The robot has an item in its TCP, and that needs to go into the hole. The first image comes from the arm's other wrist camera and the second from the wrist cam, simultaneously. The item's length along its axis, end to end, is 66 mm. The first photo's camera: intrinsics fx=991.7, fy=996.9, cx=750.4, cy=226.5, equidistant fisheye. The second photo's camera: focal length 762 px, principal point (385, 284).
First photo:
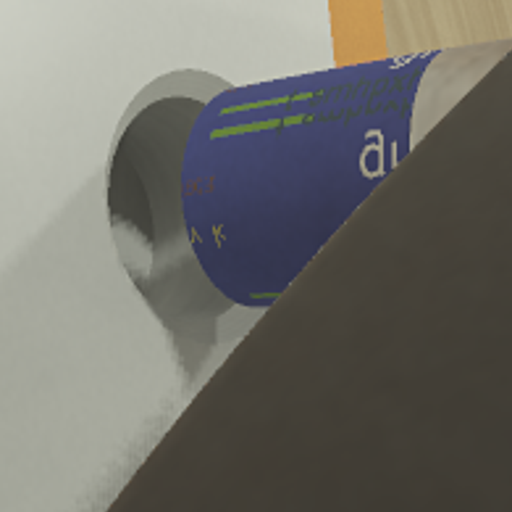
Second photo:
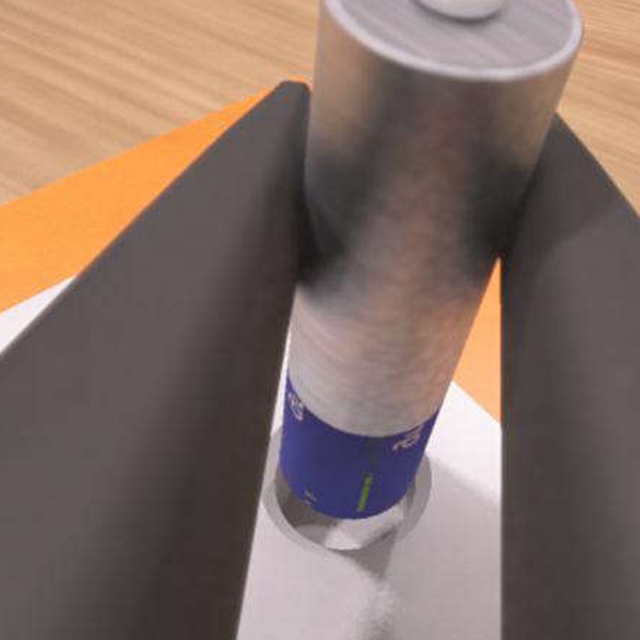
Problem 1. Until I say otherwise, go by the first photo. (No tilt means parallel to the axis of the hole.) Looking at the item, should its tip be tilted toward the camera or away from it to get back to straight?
away
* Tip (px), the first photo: (249, 197)
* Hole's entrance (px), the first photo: (206, 205)
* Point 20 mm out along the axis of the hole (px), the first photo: (390, 172)
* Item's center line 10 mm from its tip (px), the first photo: (346, 184)
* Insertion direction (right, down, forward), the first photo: [-0.97, 0.11, 0.23]
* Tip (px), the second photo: (348, 454)
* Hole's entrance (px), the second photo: (346, 473)
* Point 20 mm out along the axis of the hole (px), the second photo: (352, 395)
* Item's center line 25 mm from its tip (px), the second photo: (374, 342)
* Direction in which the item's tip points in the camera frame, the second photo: [-0.15, 0.65, 0.75]
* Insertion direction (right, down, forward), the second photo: [-0.08, 0.64, 0.76]
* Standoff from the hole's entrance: 5 mm
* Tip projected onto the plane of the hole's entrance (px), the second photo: (347, 472)
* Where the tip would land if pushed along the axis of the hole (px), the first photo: (208, 204)
